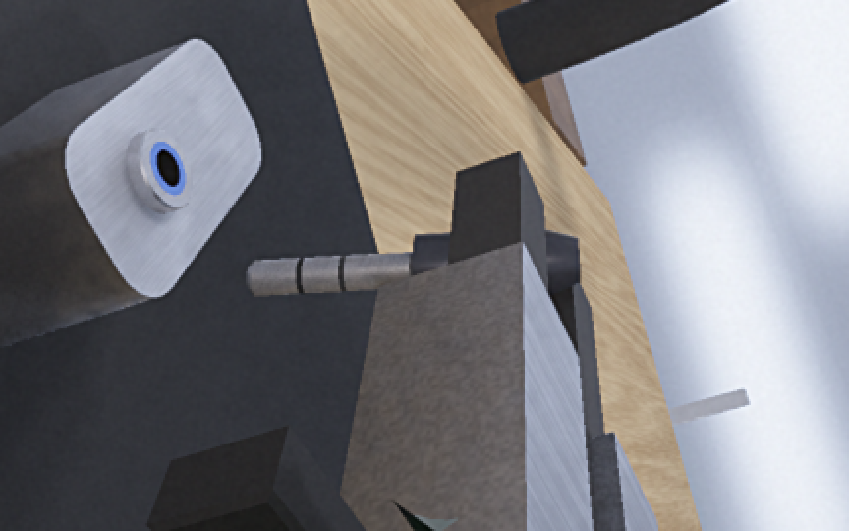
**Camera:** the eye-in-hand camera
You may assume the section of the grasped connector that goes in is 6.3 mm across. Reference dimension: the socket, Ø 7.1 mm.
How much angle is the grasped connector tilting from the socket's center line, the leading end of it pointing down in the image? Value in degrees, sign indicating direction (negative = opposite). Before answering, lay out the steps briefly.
Leading end at [250, 278]
50 mm back along its center line: [528, 263]
If it were straight, that would be at [509, 194]
The difference has a component of 75.4 px down in the image
At about 5.68 px/mm, that's 75.4 / 5.68 = 13.3 mm
Its tail end leans asin(13.3 / 50) = 15° that way, so its leading end points up in the image
Final answer: -15

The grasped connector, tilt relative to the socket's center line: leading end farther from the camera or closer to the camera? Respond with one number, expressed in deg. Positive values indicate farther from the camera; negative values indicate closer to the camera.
-9

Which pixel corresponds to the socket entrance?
[168, 168]

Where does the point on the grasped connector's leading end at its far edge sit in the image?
[254, 275]

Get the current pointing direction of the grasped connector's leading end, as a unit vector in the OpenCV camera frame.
[-1.00, 0.05, -0.01]

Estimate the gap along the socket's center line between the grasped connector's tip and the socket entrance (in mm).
8.1 mm

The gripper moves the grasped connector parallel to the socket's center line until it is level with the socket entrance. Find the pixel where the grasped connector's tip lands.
[210, 291]
